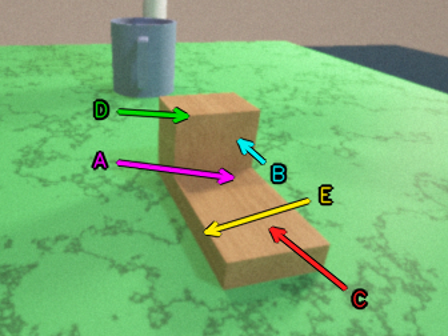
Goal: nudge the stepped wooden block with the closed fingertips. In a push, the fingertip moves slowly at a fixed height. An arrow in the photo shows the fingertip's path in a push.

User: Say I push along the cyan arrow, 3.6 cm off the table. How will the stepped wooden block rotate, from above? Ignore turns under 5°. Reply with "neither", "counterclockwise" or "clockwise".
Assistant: counterclockwise
